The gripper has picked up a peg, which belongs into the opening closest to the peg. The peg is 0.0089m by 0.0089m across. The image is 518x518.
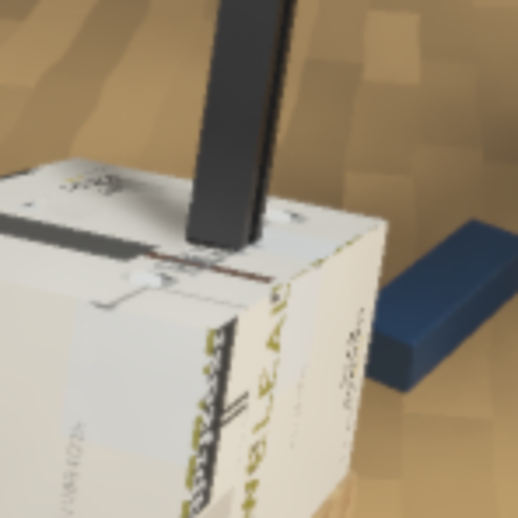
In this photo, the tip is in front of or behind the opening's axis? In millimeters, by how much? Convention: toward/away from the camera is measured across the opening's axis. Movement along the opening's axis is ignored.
Hard to tell from this view: somewhere between 4.0 mm in front and 6.0 mm behind. A closer look or another angle would help.
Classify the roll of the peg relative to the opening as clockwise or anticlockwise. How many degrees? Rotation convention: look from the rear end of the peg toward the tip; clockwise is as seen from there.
Unclear from this view: probably between 20 degrees clockwise and 7 degrees anticlockwise. A closer look or another angle would help.
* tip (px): [223, 242]
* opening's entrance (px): [224, 243]
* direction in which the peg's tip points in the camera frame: [-0.16, 0.98, 0.10]
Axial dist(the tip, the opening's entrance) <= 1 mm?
yes
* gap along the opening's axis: 0.2 mm
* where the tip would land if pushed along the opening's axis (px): [222, 243]
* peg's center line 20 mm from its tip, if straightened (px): [242, 110]
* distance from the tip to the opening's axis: 0.3 mm
